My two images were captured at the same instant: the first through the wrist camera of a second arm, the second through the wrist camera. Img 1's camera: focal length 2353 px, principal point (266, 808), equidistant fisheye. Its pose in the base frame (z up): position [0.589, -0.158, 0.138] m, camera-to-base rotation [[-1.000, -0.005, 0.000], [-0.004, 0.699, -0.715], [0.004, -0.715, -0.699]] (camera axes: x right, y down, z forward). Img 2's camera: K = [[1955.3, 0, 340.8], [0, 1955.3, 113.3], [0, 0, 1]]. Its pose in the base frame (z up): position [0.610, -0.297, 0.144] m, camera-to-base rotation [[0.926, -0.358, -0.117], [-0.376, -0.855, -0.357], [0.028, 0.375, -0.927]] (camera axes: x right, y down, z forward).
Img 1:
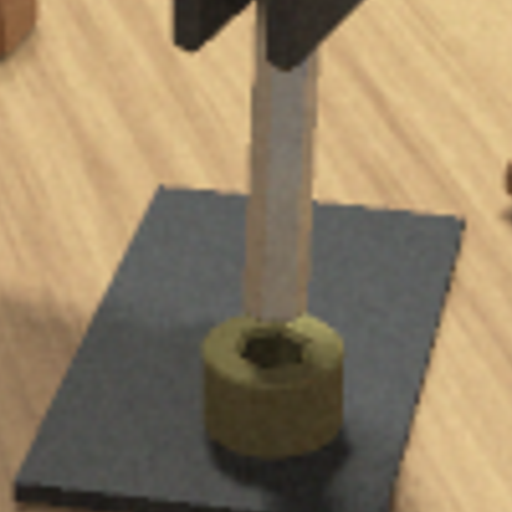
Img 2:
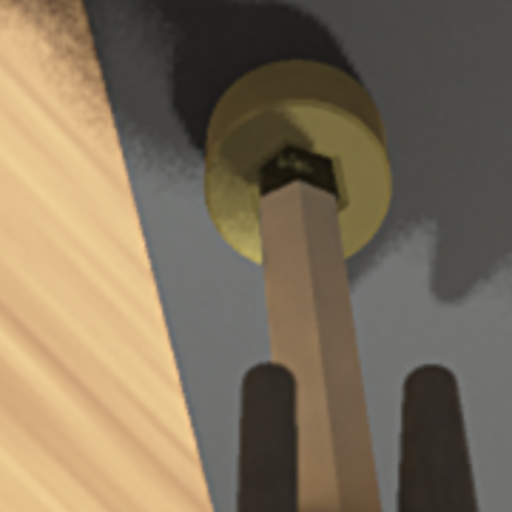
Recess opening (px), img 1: (273, 346)
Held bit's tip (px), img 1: (274, 315)
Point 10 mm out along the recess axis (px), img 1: (273, 259)
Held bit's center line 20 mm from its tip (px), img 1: (283, 114)
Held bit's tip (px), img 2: (296, 210)
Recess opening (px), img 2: (297, 188)
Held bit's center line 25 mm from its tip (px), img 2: (328, 472)
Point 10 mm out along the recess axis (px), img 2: (298, 247)
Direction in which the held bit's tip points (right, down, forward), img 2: [-0.10, -0.62, 0.78]
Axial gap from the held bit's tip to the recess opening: 3.6 mm
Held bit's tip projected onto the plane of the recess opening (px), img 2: (296, 190)
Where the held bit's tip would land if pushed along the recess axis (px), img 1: (274, 345)

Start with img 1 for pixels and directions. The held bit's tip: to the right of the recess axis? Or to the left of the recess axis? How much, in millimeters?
Right, 0.1 mm

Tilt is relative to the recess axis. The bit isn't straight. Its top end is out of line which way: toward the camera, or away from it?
away

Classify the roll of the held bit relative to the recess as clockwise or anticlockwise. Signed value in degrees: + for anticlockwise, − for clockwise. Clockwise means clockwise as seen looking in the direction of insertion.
-12.6

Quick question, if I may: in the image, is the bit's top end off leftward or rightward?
It is off 2.1° rightward.

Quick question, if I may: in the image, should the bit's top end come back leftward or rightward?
It should come back 2.1° leftward.
